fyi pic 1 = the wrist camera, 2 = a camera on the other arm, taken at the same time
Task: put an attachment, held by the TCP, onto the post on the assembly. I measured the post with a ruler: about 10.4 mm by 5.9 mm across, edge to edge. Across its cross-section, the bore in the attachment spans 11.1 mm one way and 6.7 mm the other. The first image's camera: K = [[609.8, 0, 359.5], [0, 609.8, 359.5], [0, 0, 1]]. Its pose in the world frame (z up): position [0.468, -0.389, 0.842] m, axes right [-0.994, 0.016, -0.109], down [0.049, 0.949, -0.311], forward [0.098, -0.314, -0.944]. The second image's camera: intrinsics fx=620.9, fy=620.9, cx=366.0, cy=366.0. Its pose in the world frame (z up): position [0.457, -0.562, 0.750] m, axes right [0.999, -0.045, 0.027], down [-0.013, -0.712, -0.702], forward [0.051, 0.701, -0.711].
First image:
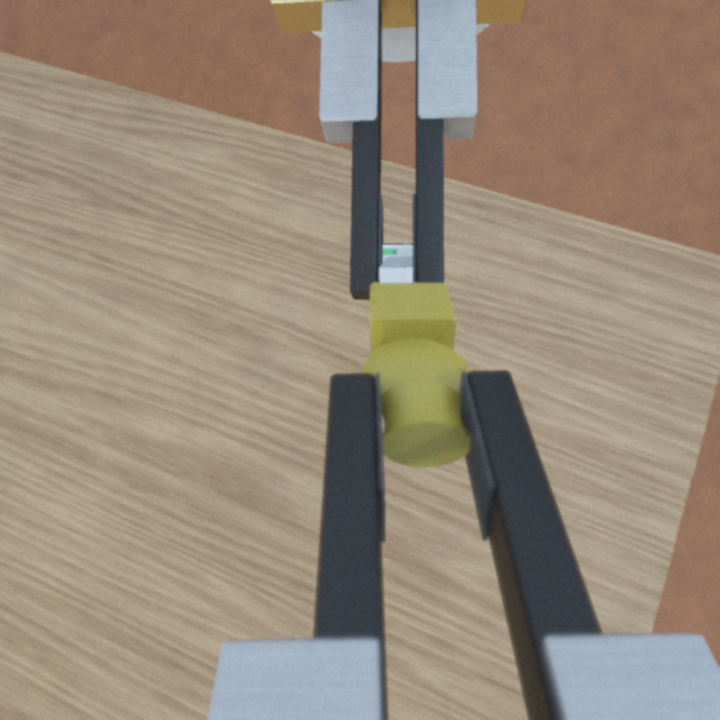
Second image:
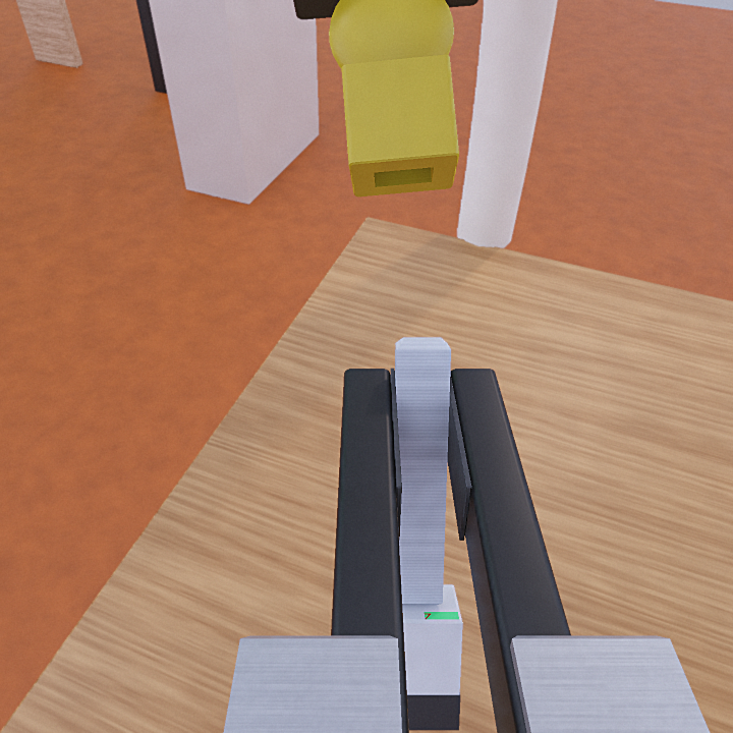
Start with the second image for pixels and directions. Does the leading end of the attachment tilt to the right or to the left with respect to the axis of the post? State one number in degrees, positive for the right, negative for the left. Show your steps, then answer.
Leading end at (403, 177)
30 mm back along its center line: (391, 32)
If it were straight, that would be at (406, 2)
The difference has a component of 16.1 px to the left
At about 5.32 px/mm, that's 16.1 / 5.32 = 3.0 mm
Its back end leans asin(3.0 / 30) = 6° that way, so its leading end points to the right
Answer: 6
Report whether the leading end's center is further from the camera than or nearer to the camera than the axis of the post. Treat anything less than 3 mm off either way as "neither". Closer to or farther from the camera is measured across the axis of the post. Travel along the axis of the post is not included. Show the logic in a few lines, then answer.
Leading end at (403, 177), post at (422, 339)
Gap along the axis ≈ 30.4 mm
Pushed straight on, it lands at (401, 333)
Its miss has a component of 4.8 px further from the camera
Scale that way ≈ 0.98 px/mm
Offset = 4.8 / 0.98 = 4.9 mm
Answer: further
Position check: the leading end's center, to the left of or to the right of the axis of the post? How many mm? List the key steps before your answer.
Leading end at (403, 177), post at (422, 339)
Gap along the axis ≈ 30.4 mm
Pushed straight on, it lands at (401, 333)
Its miss has a component of 21.3 px to the left
Scale that way ≈ 5.04 px/mm
Offset = 21.3 / 5.04 = 4.2 mm
Answer: left, 4.2 mm
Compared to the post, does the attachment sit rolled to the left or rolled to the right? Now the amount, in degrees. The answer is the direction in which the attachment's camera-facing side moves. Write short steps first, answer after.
Across its leading end, its midline runs from (351, 182) to (456, 172)
Matched to the post, that would run from (351, 181) to (455, 173)
So it's rolled about 2° to the left
Answer: left, 2°
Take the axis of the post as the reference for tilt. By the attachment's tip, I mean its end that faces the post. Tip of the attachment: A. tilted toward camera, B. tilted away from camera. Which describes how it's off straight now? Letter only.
A
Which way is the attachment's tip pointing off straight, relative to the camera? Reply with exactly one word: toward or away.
toward
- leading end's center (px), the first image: (407, 308)
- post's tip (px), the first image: (395, 277)
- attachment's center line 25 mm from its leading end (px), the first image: (414, 361)
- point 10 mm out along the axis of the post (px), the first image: (395, 281)
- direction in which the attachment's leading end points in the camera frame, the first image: [0.00, -0.56, 0.83]
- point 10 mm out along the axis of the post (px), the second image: (423, 287)
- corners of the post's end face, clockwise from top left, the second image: (403, 337), (440, 337), (442, 340), (404, 340)
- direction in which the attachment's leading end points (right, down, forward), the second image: [0.07, 0.99, -0.12]
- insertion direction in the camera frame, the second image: [0.00, 0.97, 0.24]
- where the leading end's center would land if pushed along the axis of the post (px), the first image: (408, 294)
